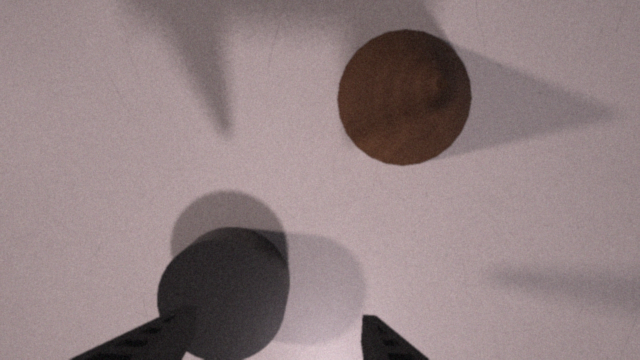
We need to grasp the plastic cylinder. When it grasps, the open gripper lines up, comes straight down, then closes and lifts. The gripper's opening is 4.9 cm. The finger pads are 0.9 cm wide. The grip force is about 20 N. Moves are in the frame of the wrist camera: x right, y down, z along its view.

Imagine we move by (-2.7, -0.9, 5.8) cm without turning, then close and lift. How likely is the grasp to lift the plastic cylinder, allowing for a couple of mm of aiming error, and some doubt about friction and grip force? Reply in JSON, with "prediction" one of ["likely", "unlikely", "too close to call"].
{"prediction": "too close to call"}
